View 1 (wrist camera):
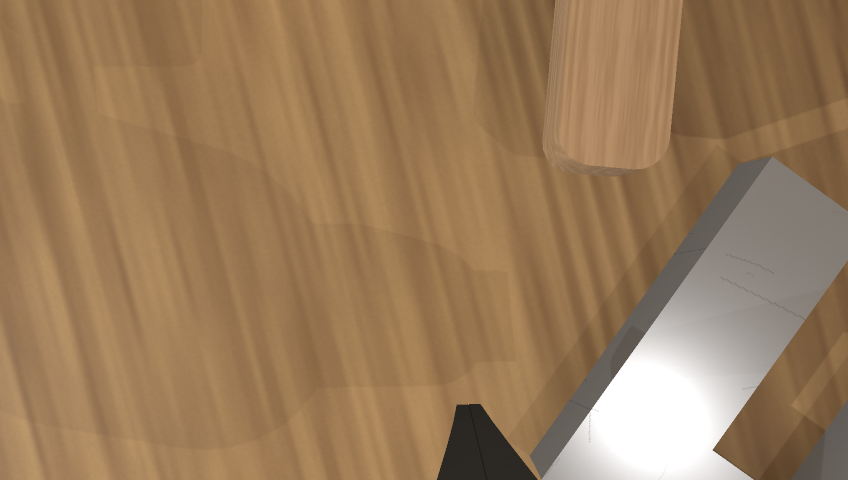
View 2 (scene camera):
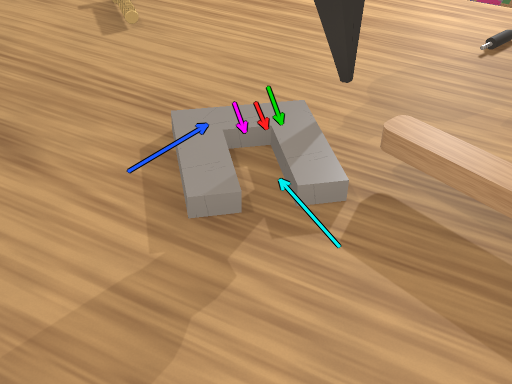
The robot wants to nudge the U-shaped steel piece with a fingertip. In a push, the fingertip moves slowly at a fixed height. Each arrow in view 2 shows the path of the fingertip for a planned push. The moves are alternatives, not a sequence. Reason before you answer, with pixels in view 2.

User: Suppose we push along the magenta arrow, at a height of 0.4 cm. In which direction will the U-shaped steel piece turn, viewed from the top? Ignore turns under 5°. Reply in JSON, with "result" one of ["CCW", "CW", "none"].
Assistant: Center of mass: (251, 148)
Path: (234, 103) to (244, 131)
Looking along the push, its line passes 0.1 cm left of the center of mass.
That leaves almost no lever to turn it.
Answer: {"result": "none"}

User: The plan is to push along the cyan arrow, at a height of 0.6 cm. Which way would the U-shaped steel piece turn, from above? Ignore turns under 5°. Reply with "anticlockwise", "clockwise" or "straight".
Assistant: Center of mass: (251, 148)
Path: (338, 246) to (280, 180)
Looking along the push, its line passes 0.1 cm right of the center of mass.
That leaves almost no lever to turn it.
Answer: straight
